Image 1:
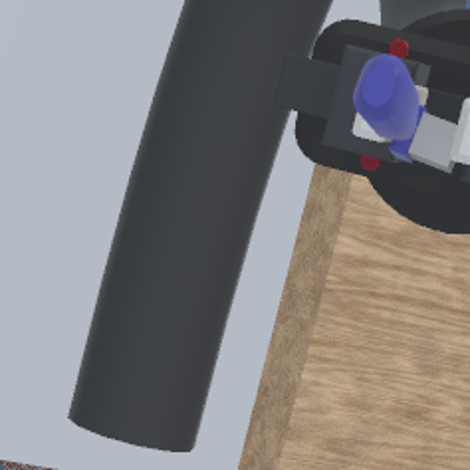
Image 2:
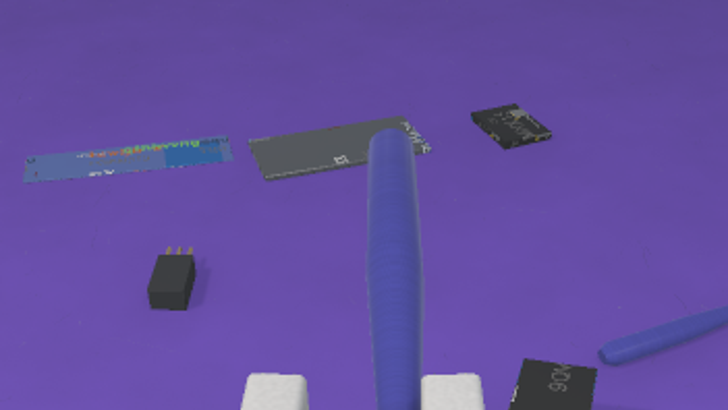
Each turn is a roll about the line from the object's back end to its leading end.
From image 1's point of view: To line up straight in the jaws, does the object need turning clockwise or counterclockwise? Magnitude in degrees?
counterclockwise, 7 degrees
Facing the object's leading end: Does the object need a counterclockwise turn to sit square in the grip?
yes
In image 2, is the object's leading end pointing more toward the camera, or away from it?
away
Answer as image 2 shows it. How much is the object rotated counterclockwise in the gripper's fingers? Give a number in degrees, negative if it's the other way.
+7
